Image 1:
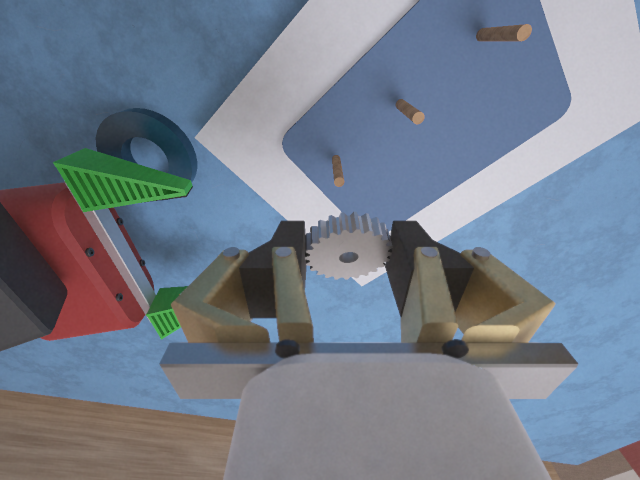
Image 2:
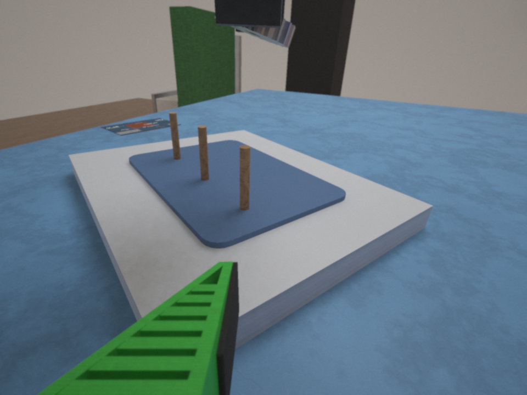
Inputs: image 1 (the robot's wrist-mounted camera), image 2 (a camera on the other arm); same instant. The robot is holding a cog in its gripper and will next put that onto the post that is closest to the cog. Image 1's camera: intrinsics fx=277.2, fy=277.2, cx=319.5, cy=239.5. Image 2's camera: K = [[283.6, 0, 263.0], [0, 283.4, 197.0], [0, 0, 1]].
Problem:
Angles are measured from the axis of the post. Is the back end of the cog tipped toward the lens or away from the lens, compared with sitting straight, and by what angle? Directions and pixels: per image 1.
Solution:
Away from the lens, 17°
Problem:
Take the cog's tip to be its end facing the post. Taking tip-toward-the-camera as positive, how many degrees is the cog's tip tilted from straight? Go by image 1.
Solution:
17 degrees
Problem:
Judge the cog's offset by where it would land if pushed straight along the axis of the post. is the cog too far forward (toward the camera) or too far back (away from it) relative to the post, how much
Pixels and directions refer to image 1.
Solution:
too far back, 2.6 mm
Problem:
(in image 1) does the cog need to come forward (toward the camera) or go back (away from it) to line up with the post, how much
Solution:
forward, 2.6 mm
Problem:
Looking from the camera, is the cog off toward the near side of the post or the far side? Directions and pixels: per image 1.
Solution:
Far side
